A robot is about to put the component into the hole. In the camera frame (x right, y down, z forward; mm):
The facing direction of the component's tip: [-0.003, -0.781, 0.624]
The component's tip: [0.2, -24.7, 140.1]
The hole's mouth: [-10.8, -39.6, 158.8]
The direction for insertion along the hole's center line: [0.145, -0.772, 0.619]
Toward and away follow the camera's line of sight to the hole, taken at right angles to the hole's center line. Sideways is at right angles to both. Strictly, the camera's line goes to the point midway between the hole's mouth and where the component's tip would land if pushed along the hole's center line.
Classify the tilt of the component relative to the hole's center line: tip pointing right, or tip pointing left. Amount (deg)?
8° left
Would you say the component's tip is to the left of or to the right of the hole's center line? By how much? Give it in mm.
13 mm right
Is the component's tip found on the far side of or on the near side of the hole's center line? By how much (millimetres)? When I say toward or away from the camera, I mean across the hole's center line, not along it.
8 mm to the near side
